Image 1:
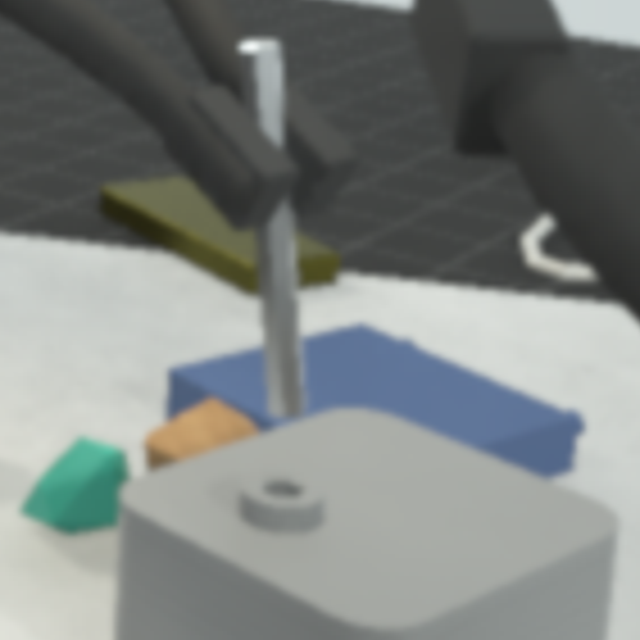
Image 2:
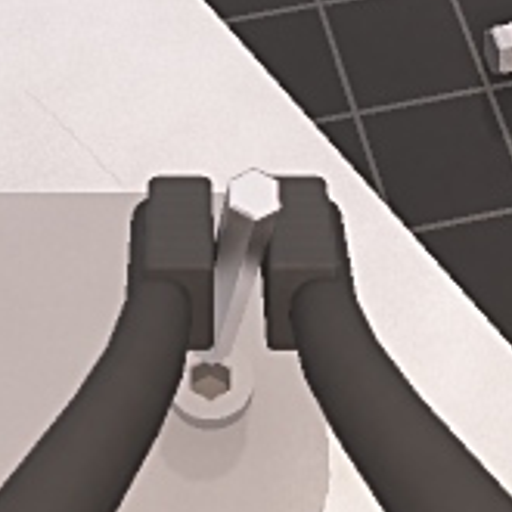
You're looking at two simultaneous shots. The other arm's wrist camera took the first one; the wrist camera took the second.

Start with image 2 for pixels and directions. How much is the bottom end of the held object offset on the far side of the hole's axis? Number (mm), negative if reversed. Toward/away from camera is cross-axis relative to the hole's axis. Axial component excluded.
0.1
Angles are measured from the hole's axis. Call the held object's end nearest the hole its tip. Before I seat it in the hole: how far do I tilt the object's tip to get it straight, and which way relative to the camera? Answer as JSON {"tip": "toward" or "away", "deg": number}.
{"tip": "toward", "deg": 7.1}
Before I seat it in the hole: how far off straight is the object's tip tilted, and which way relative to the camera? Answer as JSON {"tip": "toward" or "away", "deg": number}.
{"tip": "away", "deg": 7.1}
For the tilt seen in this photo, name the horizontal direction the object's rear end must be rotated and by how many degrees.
Left, 4.0°
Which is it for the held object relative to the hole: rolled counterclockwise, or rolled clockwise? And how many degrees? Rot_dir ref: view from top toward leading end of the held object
counterclockwise, 0.3 deg
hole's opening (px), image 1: (282, 488)
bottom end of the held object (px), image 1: (287, 413)
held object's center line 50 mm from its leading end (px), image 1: (261, 68)
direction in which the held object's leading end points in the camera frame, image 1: [0.10, 0.99, 0.13]
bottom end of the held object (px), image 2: (211, 345)
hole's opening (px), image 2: (210, 378)
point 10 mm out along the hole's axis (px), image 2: (211, 350)
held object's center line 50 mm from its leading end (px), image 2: (251, 206)
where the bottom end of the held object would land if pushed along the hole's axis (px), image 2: (210, 377)
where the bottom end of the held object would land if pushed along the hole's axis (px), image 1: (282, 488)
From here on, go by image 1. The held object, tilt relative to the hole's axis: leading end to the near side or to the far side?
near side
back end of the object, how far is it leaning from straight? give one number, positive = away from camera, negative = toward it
+1.8°
